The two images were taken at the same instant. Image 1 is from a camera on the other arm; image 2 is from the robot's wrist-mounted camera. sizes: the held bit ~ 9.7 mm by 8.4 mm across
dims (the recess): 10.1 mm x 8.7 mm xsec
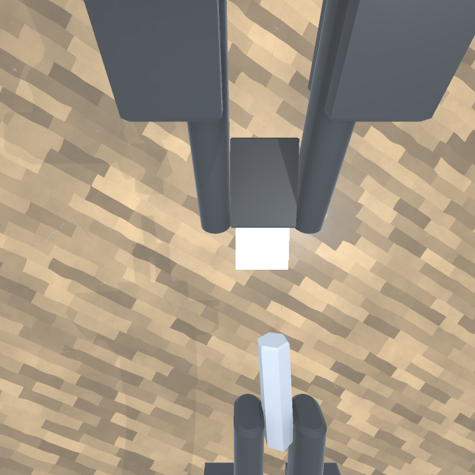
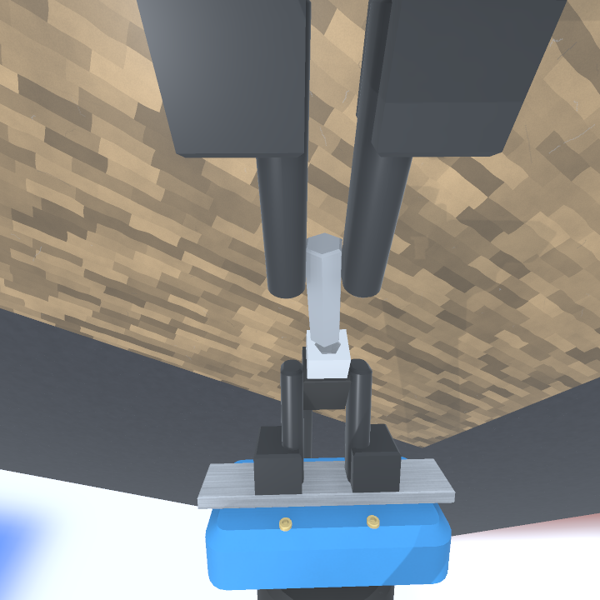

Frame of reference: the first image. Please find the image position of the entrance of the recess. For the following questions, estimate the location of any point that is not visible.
[259, 263]
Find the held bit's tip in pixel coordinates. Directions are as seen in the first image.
[272, 339]
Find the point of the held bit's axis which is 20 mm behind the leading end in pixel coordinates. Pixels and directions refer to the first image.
[276, 399]
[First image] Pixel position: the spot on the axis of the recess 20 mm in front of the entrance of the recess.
[259, 320]
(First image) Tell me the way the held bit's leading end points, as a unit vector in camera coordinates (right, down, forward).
[-0.07, -0.98, -0.17]
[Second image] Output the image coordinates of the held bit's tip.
[325, 335]
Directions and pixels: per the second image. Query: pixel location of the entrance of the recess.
[327, 344]
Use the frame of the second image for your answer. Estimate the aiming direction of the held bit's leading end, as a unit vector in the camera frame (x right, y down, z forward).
[0.07, 0.70, 0.71]
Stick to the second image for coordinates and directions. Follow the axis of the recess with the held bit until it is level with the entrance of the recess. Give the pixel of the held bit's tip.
[321, 370]
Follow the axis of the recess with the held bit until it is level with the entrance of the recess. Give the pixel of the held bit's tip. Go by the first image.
[274, 274]
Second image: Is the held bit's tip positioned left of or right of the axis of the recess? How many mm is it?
1.2 mm left
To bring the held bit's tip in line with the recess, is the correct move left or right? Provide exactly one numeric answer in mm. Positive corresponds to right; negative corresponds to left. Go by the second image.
1.2
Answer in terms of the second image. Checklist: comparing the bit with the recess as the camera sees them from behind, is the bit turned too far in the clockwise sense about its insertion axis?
No
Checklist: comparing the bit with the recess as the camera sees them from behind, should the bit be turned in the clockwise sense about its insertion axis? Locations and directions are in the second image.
Yes
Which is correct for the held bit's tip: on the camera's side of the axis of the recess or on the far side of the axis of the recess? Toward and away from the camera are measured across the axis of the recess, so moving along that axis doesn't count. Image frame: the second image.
camera's side
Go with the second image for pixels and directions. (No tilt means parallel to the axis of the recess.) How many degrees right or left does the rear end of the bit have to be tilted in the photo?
4° right.
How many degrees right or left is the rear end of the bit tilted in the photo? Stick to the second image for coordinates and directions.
4° left.
